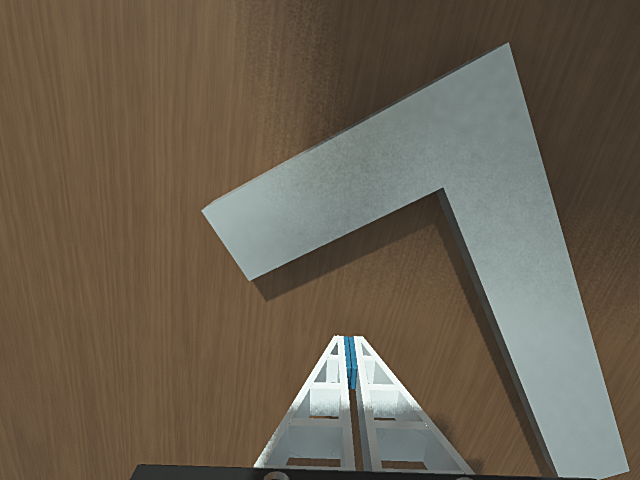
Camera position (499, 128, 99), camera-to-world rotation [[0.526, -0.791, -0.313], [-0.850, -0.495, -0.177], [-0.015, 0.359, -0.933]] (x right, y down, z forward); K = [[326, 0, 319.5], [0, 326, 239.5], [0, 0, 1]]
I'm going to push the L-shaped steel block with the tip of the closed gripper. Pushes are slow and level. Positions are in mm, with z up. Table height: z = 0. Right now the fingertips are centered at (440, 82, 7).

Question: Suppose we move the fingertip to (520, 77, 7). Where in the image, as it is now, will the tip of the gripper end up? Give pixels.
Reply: (523, 150)

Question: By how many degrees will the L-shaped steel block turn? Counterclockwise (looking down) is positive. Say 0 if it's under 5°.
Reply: -17
